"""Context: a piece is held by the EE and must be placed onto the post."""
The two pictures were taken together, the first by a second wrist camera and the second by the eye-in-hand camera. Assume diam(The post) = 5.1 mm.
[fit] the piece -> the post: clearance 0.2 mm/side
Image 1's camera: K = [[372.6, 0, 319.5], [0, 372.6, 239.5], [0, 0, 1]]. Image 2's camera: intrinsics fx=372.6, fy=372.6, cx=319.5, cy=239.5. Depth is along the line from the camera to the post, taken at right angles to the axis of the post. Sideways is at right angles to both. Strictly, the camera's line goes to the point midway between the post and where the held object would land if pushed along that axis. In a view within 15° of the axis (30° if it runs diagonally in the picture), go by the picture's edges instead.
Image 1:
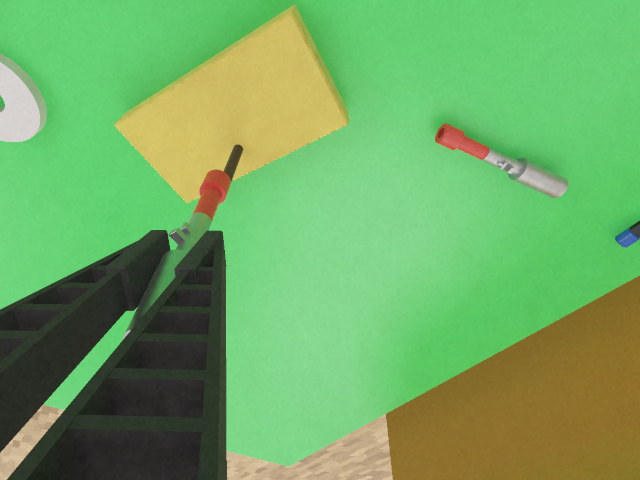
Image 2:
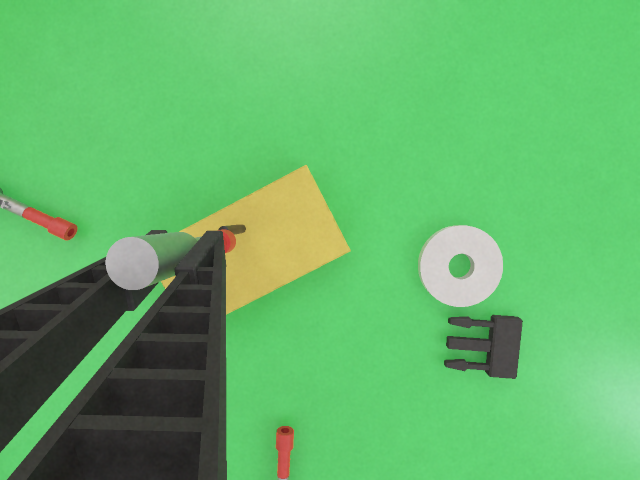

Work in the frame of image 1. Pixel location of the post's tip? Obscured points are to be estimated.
[222, 188]
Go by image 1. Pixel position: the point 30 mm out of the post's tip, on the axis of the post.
[205, 231]
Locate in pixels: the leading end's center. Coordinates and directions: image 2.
[224, 241]
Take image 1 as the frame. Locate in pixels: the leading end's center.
[218, 180]
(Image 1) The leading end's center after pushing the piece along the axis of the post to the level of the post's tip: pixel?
[218, 180]
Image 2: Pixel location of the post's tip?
[222, 231]
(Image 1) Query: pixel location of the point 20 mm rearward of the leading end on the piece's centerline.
[206, 207]
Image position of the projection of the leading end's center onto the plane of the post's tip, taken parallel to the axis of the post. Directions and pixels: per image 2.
[224, 241]
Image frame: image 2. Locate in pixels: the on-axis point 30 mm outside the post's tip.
[200, 234]
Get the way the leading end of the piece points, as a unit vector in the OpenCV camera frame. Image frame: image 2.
[0.02, -0.06, 1.00]
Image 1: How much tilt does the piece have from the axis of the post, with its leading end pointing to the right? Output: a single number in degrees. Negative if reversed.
0
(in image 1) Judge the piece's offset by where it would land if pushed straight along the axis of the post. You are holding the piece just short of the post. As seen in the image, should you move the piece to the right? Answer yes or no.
Yes
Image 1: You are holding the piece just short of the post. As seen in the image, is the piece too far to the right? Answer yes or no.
No
